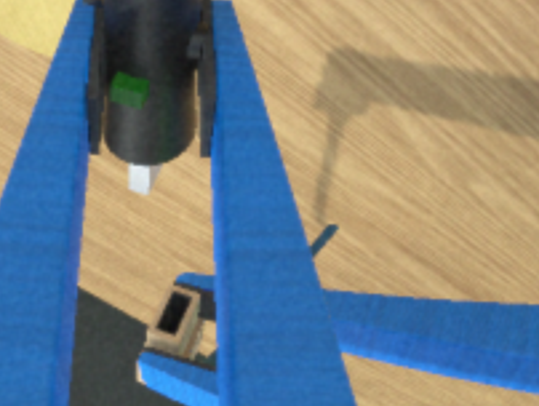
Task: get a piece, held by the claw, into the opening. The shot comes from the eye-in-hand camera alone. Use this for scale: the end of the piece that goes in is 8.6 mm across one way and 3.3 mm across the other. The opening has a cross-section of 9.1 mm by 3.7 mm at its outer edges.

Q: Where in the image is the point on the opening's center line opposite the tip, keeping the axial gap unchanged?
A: [184, 194]

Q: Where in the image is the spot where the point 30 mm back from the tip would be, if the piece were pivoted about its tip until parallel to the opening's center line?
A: [151, 38]

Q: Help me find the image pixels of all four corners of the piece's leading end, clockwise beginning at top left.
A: [148, 153], [165, 158], [148, 195], [130, 189]

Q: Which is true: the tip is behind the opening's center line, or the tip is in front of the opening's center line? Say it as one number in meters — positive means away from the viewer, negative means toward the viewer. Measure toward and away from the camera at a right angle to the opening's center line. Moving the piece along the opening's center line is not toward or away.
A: 0.004

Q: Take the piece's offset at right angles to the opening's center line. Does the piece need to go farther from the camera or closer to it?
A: Closer to the camera, by 4 mm.

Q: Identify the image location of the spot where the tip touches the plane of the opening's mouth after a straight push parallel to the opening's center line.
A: [145, 294]

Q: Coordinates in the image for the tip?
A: [148, 174]

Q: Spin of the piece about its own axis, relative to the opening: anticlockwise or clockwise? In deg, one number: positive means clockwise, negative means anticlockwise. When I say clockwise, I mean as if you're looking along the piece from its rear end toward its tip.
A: -2

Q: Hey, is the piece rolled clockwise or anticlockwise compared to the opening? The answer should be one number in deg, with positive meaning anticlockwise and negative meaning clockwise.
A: 2

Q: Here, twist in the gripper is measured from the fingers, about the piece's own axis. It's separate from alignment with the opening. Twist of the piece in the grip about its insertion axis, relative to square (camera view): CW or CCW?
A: CW

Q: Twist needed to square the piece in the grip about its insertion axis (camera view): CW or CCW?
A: CCW

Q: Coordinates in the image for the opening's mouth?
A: [174, 312]

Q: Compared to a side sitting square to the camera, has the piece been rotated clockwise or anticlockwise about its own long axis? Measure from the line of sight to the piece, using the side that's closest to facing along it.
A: Clockwise

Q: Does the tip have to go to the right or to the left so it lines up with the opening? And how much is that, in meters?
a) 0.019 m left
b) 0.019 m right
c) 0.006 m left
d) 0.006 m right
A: d

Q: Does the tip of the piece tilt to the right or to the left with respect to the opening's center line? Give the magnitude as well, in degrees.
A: 0°

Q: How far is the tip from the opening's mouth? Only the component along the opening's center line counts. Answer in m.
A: 0.041 m

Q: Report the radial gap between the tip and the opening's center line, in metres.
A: 0.007 m

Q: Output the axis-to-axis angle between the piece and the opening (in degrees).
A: 0°
